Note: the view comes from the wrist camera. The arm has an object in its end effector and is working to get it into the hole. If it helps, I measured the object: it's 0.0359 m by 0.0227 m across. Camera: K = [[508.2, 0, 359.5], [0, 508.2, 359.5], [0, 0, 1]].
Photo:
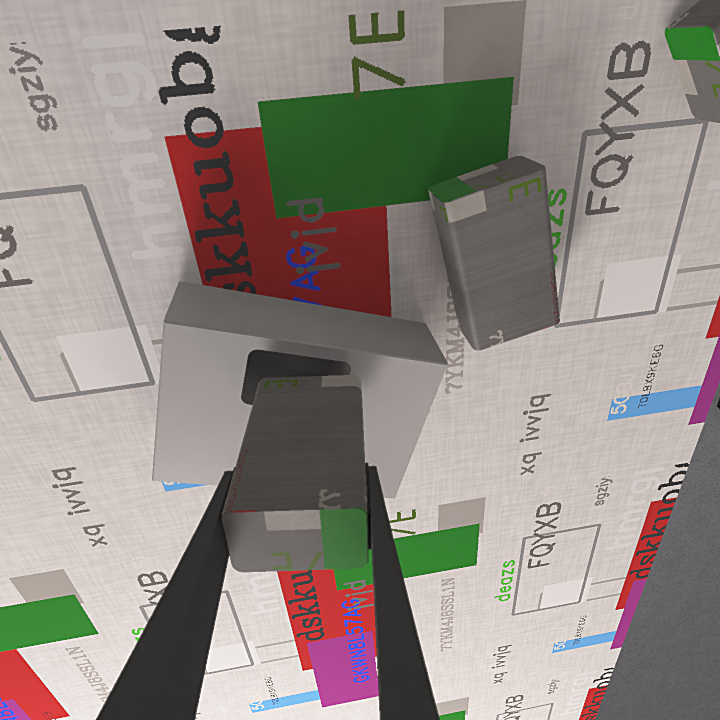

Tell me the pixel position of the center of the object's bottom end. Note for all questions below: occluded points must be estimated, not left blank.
(311, 402)
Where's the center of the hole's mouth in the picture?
(296, 383)
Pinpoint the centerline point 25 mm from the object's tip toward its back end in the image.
(307, 448)
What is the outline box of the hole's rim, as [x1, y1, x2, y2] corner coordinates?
[239, 348, 353, 414]
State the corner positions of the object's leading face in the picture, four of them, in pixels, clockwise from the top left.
(257, 377), (361, 374), (362, 426), (265, 429)
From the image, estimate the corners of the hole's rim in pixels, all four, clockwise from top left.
(249, 348), (353, 362), (338, 414), (239, 403)
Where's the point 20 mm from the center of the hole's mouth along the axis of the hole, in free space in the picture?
(298, 417)
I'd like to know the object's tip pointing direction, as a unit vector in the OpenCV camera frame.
[-0.02, -0.50, 0.86]
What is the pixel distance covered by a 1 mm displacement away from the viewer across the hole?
2.3
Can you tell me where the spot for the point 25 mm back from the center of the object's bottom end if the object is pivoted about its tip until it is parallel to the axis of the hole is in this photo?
(317, 449)
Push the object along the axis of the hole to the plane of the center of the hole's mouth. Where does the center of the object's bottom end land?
(310, 394)
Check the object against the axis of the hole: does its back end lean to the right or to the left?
left
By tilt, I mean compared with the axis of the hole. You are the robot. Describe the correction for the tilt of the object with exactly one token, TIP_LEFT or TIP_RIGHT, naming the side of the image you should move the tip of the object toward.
TIP_LEFT
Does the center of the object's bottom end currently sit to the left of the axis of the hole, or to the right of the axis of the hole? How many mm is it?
4.9 mm right
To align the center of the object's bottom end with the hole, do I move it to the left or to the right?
left
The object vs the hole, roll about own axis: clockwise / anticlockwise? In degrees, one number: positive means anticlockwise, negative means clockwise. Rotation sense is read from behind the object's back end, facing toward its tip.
16
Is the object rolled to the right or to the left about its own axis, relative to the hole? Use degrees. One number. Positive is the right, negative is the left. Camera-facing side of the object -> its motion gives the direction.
-16
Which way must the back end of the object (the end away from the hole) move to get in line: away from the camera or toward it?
Away from the camera
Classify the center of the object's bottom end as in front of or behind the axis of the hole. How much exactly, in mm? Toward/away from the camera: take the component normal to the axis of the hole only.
5.7 mm behind
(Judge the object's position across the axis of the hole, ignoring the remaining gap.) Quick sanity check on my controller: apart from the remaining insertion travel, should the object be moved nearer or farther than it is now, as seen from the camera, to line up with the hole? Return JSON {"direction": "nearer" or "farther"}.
{"direction": "nearer"}
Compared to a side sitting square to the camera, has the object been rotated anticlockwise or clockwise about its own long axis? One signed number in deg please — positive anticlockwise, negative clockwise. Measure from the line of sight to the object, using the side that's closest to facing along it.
9
